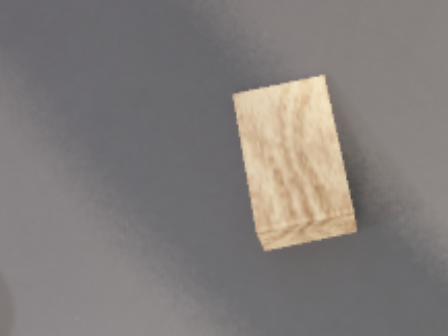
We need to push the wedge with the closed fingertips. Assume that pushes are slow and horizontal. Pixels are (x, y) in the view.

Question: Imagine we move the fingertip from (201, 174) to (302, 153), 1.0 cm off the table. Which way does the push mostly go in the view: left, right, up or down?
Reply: right

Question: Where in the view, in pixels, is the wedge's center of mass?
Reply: (297, 177)

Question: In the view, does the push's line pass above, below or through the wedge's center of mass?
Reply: Above it

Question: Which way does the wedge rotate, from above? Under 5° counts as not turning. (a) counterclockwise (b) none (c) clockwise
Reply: c
